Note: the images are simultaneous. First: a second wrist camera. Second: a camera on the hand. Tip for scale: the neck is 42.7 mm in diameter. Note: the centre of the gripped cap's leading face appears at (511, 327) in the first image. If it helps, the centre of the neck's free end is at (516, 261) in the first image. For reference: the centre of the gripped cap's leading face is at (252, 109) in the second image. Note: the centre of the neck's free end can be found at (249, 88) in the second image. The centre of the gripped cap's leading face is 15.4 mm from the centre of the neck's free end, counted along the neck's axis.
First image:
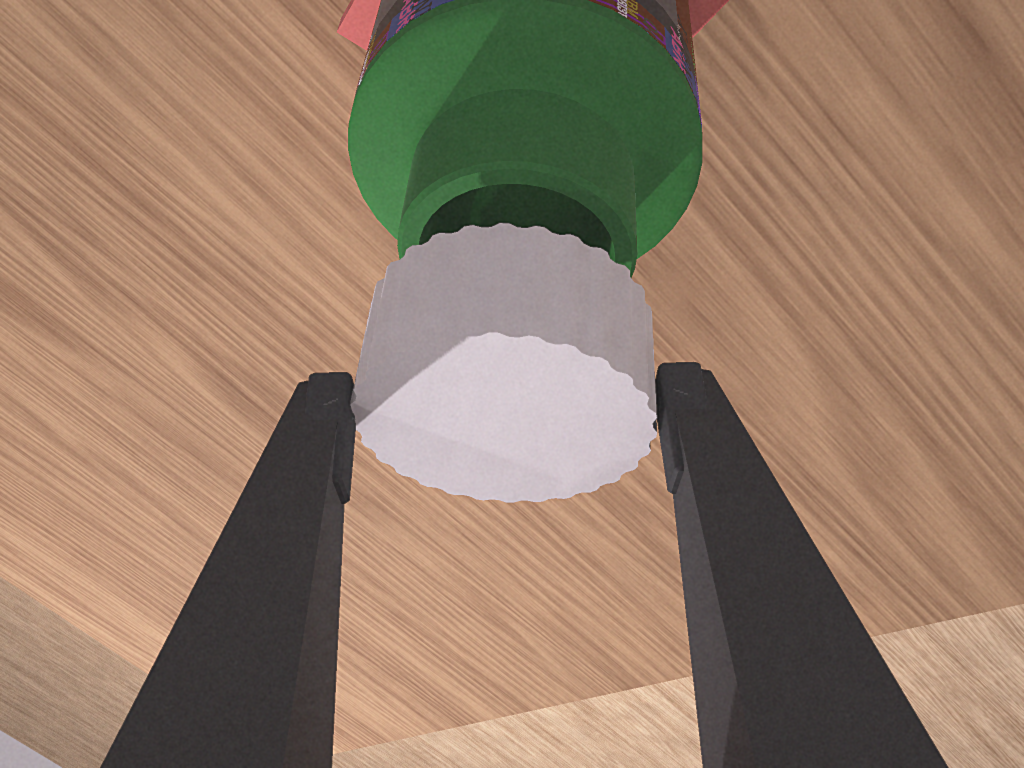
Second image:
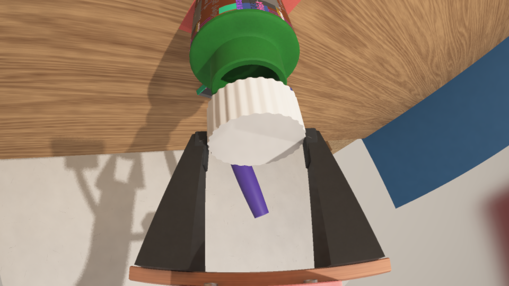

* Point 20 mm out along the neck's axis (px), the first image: (509, 349)
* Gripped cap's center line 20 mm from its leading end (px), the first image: (503, 427)
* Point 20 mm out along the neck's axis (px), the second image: (253, 116)
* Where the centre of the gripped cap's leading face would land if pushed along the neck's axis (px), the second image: (249, 88)
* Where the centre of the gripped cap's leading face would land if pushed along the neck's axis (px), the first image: (516, 261)
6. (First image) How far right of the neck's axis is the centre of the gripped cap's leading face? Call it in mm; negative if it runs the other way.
0.0
